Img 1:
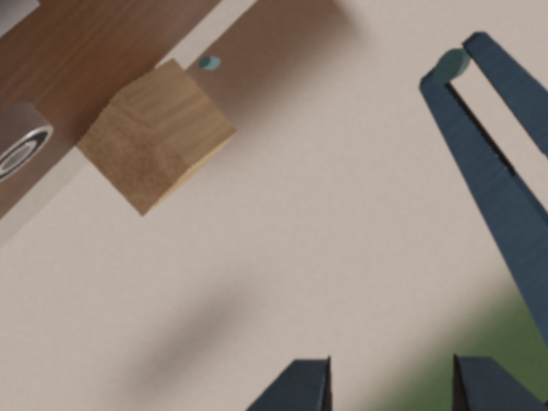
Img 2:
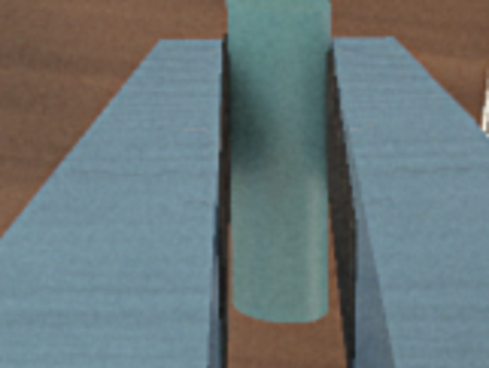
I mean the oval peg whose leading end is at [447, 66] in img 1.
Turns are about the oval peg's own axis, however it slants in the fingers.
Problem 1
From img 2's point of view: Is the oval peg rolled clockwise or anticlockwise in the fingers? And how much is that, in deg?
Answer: Clockwise, 14°
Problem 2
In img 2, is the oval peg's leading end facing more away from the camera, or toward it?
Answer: Away
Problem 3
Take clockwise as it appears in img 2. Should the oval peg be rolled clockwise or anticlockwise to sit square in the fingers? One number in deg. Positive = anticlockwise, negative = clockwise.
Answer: 14
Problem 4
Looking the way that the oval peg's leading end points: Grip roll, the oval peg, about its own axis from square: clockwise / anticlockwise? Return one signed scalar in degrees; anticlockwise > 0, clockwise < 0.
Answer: -14
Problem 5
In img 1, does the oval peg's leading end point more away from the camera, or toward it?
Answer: Toward
